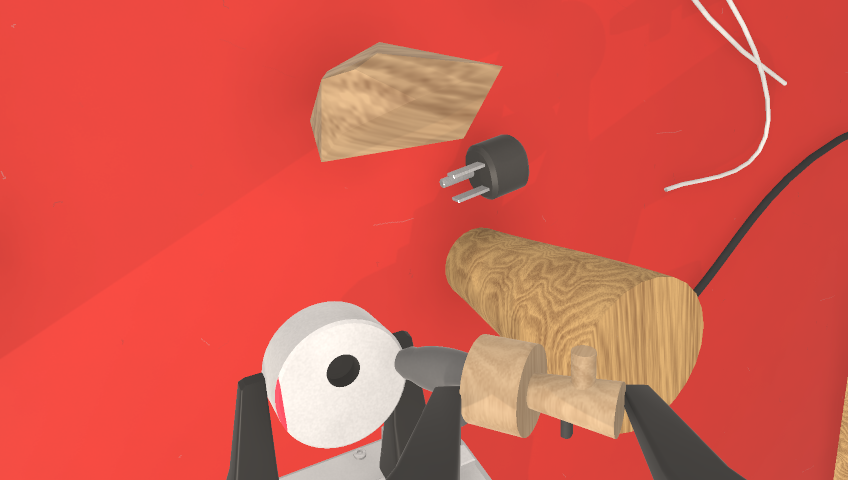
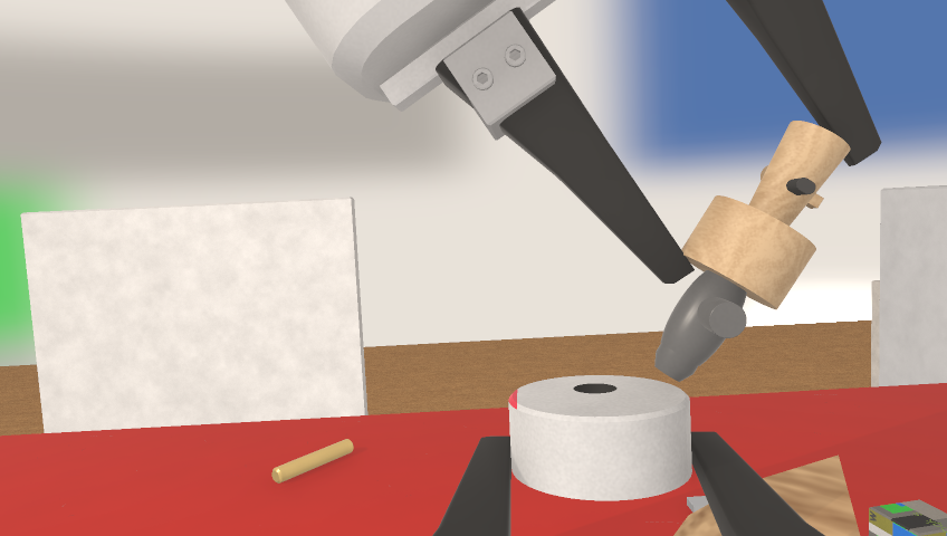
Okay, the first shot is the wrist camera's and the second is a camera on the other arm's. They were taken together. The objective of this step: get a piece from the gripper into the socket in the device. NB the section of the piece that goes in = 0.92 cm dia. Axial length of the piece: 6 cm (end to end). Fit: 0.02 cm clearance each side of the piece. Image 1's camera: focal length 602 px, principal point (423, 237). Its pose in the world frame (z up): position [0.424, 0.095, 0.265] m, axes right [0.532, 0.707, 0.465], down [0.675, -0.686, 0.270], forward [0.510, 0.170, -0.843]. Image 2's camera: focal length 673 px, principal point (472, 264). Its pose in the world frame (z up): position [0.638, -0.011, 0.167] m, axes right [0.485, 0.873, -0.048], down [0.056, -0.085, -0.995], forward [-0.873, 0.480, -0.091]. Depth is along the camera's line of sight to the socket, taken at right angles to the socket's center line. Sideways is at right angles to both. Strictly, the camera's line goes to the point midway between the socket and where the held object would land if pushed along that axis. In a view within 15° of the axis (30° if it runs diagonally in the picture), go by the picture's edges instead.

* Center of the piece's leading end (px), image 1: (400, 360)
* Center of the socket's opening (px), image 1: (343, 370)
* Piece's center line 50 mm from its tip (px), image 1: (576, 400)
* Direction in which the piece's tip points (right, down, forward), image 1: [-0.87, -0.09, 0.48]
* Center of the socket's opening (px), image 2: (595, 388)
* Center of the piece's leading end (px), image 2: (667, 373)
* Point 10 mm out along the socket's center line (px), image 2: (593, 344)
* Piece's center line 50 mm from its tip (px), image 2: (792, 178)
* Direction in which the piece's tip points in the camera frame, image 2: [-0.51, 0.85, 0.10]
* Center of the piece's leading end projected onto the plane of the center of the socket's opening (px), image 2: (667, 387)
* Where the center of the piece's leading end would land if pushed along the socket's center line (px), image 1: (395, 356)
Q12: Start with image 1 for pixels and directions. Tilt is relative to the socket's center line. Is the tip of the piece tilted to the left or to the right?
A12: The tip is tilted to the left.
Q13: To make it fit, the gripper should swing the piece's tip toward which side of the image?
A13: Right
